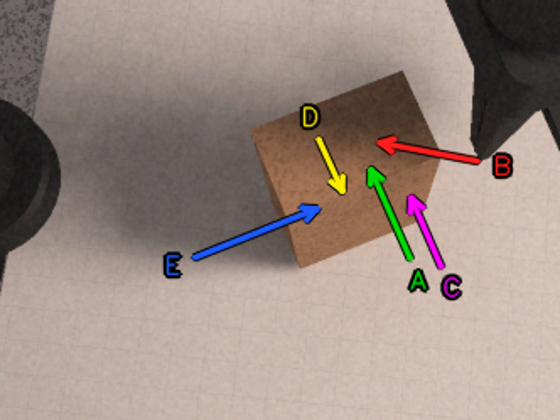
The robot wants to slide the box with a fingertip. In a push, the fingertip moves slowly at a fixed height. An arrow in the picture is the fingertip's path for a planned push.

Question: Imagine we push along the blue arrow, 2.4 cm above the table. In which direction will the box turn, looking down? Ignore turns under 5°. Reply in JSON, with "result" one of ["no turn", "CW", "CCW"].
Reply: {"result": "no turn"}
